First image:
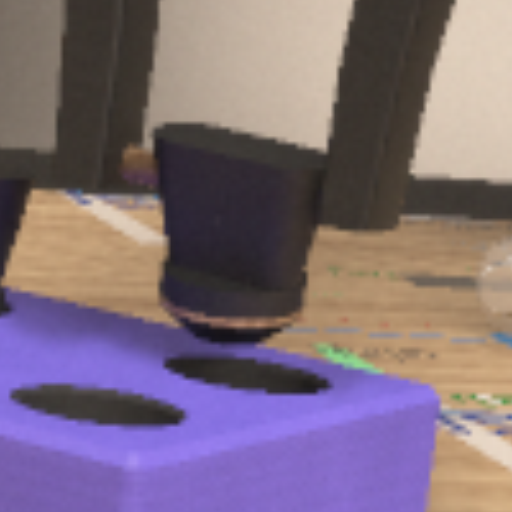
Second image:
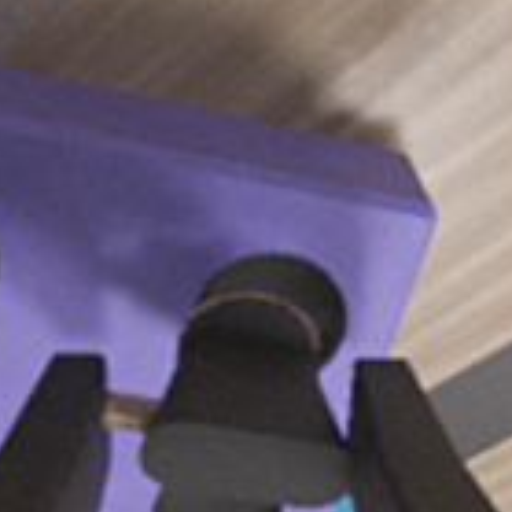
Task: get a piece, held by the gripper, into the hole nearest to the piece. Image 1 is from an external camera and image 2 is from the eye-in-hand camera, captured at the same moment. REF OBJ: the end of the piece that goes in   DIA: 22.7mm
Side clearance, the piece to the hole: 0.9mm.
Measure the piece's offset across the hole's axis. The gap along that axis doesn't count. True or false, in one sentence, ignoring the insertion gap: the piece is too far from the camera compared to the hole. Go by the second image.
False, it is not too far from the camera.

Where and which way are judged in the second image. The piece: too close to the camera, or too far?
Too close

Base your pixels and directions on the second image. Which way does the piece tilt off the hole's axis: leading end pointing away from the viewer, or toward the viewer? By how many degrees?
Toward, 8 degrees
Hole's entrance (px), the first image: (247, 374)
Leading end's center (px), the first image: (228, 332)
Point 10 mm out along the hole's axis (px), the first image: (254, 312)
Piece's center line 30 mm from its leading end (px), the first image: (243, 151)
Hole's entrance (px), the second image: (270, 323)
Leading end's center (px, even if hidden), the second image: (246, 333)
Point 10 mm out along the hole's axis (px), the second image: (272, 352)
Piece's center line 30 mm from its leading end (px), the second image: (248, 463)
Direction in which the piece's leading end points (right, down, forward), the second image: [0.02, -0.68, 0.73]
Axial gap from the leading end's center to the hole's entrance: 5.9 mm
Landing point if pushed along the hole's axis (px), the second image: (246, 317)
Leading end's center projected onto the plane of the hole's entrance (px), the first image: (224, 368)

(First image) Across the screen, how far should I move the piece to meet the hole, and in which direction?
3.7 mm to the right

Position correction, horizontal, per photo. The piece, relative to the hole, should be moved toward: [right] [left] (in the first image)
Right

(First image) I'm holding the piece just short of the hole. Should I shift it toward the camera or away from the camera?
I should shift it toward the camera.

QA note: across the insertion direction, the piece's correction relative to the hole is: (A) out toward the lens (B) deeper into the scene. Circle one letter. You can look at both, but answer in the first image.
A
